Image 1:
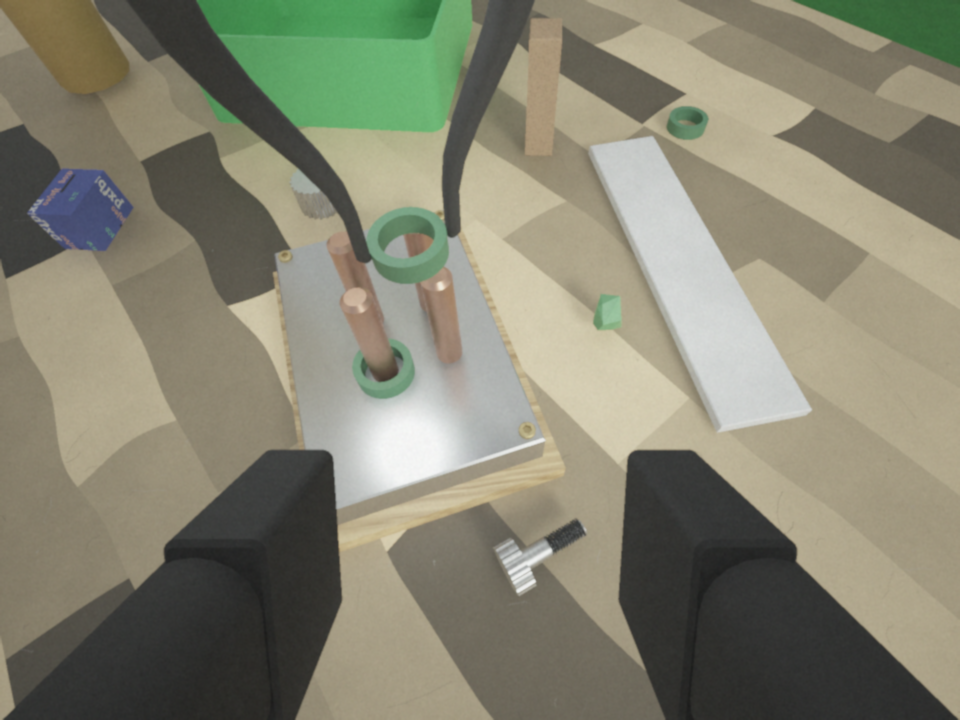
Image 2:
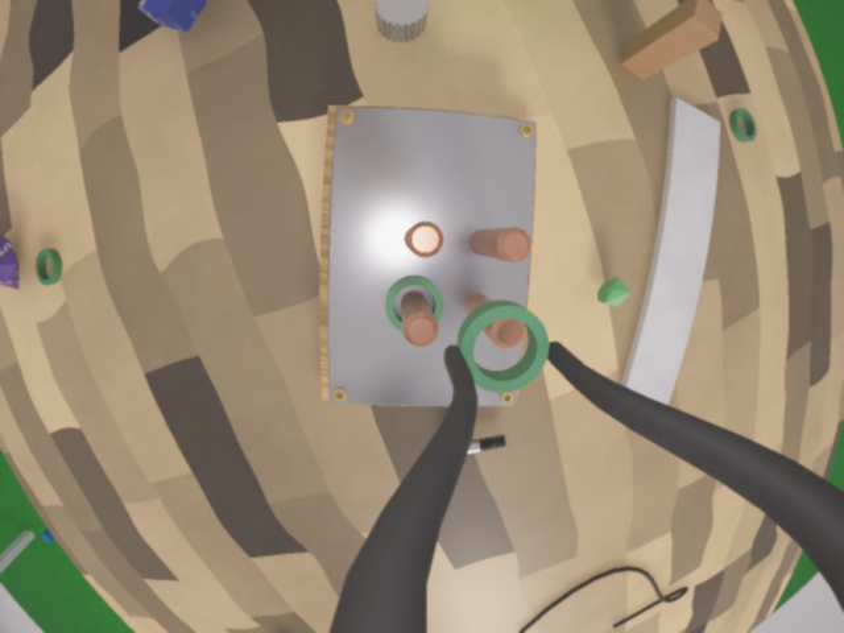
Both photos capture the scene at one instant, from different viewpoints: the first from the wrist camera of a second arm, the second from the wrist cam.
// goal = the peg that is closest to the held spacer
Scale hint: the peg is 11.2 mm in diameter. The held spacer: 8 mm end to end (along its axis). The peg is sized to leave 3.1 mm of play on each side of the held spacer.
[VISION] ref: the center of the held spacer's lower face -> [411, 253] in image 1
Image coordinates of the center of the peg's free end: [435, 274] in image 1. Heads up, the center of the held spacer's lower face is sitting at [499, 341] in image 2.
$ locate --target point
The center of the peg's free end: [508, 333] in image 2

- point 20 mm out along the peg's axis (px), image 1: [427, 231]
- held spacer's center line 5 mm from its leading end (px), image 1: [408, 243]
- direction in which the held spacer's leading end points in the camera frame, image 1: [0.06, 0.49, 0.87]
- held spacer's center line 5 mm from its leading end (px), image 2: [503, 347]
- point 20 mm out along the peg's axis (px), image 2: [529, 351]
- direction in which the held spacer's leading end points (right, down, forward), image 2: [-0.04, -0.22, 0.97]
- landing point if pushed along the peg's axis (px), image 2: [489, 331]
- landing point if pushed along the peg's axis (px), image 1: [416, 278]
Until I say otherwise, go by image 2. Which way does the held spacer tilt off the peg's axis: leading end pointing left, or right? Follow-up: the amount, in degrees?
1° right
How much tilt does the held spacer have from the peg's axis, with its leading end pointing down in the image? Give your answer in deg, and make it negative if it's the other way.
-1
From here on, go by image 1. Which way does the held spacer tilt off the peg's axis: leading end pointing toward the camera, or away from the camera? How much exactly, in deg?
2° away
